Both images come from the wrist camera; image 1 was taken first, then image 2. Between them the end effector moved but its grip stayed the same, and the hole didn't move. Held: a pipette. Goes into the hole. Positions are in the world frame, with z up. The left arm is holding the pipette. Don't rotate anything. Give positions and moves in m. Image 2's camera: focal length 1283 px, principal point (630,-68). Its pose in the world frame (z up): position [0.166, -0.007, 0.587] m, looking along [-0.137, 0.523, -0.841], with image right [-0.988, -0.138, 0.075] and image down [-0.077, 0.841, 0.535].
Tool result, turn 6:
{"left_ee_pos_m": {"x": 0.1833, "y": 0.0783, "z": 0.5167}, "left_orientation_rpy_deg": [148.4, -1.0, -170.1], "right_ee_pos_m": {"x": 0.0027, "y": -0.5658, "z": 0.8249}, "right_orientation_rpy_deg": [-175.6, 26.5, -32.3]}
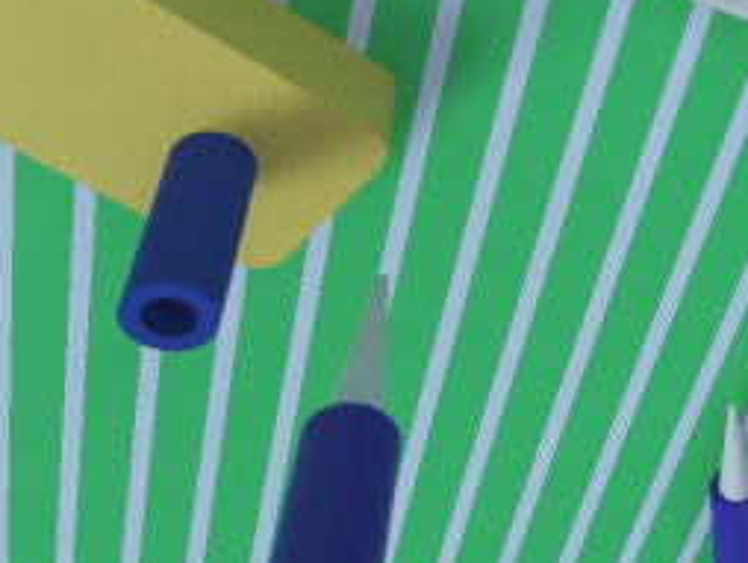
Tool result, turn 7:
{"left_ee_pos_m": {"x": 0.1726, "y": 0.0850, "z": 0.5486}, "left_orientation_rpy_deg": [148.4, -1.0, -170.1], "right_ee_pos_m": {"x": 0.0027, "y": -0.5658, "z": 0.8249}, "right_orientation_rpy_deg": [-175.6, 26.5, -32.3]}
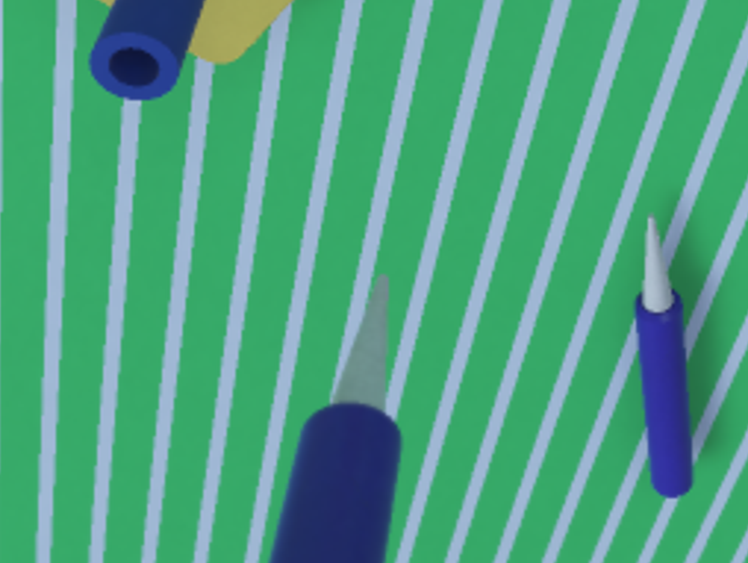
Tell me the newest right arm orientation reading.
[-175.6, 26.5, -32.3]
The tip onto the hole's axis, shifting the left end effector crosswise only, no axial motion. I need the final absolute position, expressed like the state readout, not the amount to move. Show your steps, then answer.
Now at {"x": 0.1726, "y": 0.0850, "z": 0.5486}
Move by {"x": 0.0324, "y": 0.0027, "z": 0.0000}
x: 0.1726 + 0.0324 = 0.2050
y: 0.0850 + 0.0027 = 0.0877
z: 0.5486 + 0.0000 = 0.5486
Final answer: {"x": 0.2050, "y": 0.0877, "z": 0.5486}
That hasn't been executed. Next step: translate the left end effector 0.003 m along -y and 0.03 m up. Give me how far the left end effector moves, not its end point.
{"x": 0.0000, "y": -0.0030, "z": 0.0300}
